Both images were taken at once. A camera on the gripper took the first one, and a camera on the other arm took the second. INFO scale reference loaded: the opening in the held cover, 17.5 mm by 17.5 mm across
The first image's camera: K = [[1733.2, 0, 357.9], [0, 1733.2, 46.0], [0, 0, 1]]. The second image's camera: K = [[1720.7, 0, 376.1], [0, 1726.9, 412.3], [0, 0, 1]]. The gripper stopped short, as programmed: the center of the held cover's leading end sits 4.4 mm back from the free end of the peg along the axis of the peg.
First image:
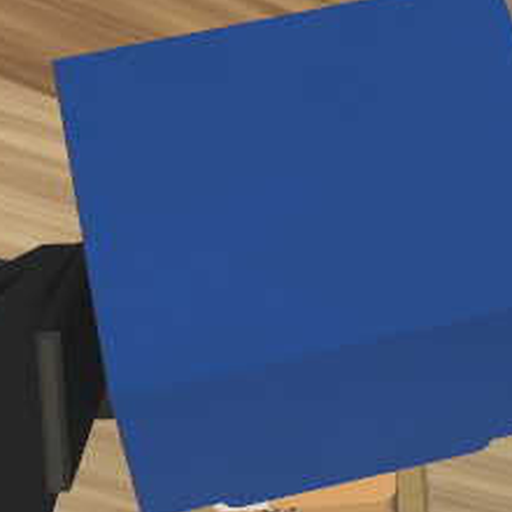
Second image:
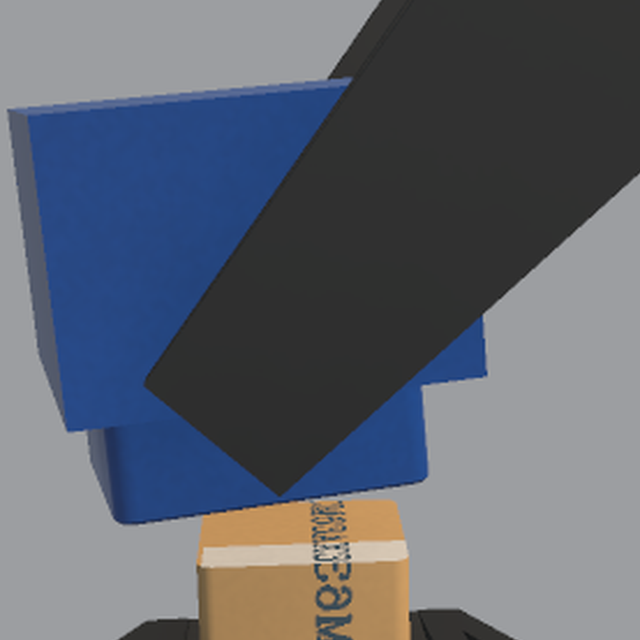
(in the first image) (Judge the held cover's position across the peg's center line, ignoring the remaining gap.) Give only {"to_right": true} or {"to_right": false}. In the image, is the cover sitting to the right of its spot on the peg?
{"to_right": true}
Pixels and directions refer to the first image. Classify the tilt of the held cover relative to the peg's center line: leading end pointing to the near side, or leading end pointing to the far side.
Near side
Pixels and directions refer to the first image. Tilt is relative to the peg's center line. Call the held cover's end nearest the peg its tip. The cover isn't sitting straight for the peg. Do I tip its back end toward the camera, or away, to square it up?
Toward
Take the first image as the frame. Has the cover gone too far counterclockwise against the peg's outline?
Yes
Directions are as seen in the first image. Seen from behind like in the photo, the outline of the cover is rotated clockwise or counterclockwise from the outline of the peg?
counterclockwise
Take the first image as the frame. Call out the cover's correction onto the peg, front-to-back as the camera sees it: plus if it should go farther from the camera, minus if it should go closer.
-3.6 mm
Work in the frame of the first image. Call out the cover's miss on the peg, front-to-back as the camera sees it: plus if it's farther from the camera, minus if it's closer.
+3.6 mm
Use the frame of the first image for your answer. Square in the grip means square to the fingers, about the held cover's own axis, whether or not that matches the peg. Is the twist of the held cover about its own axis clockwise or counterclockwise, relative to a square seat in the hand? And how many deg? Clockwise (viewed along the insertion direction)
11° counterclockwise
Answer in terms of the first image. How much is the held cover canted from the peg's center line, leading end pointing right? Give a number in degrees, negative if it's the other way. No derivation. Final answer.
-3
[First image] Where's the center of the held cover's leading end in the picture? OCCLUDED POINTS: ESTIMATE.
(328, 356)
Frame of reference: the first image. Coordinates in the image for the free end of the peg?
(300, 418)
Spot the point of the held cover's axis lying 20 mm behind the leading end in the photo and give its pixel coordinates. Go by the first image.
(322, 237)
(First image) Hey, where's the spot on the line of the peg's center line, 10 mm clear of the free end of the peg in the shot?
(292, 374)
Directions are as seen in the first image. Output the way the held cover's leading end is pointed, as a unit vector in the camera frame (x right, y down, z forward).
[0.01, 0.61, 0.79]
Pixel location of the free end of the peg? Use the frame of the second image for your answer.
(301, 531)
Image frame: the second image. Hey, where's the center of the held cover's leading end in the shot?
(251, 470)
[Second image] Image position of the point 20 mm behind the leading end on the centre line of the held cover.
(225, 224)
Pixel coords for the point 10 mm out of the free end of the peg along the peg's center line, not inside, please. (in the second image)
(297, 410)
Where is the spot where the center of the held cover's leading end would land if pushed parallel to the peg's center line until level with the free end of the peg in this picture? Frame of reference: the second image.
(252, 522)
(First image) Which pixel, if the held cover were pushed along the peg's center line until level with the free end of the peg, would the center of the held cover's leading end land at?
(330, 375)
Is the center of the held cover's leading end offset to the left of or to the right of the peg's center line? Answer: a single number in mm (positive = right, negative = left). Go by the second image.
-3.9
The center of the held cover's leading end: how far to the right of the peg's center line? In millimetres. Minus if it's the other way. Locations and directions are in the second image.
-3.9
